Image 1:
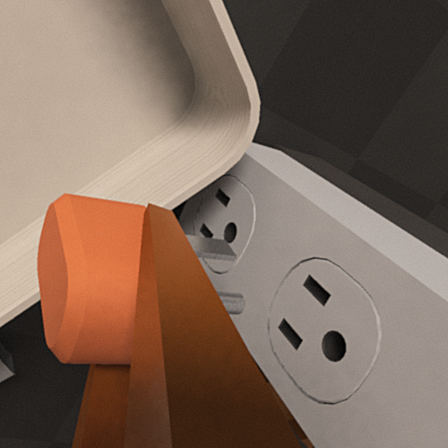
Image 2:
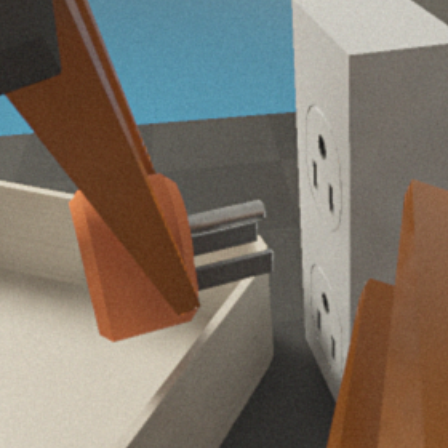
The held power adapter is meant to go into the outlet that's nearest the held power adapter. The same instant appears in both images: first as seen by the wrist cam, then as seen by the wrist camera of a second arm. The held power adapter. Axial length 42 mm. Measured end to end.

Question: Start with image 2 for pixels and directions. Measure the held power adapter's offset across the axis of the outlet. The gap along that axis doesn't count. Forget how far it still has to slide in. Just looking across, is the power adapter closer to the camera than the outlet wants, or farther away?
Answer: farther away

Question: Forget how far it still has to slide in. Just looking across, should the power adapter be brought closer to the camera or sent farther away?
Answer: closer

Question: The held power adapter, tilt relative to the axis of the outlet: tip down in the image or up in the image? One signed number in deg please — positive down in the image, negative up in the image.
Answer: -2

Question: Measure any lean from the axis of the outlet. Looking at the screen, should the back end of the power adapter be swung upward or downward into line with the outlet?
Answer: upward

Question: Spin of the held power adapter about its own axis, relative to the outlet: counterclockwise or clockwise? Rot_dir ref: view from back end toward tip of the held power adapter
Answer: clockwise

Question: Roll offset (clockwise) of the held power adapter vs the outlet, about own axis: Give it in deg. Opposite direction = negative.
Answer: 5

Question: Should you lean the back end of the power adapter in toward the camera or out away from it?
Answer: away

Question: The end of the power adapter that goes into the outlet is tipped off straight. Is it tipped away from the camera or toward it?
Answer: away
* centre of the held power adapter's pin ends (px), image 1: (229, 286)
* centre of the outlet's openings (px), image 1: (316, 327)
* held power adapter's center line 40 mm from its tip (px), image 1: (58, 270)
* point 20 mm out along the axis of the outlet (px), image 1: (242, 319)
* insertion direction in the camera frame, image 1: [0.90, 0.17, 0.40]
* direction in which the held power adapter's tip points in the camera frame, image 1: [0.92, 0.13, 0.37]
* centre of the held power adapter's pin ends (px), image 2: (264, 228)
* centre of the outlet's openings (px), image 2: (322, 168)
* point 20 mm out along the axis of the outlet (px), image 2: (241, 182)
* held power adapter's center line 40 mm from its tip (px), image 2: (92, 268)
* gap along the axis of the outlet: 16 mm
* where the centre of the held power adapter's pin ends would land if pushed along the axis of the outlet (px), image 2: (324, 216)
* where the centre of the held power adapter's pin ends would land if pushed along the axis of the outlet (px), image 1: (281, 293)

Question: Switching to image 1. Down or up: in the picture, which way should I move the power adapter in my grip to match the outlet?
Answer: down

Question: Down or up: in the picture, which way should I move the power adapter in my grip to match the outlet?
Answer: down
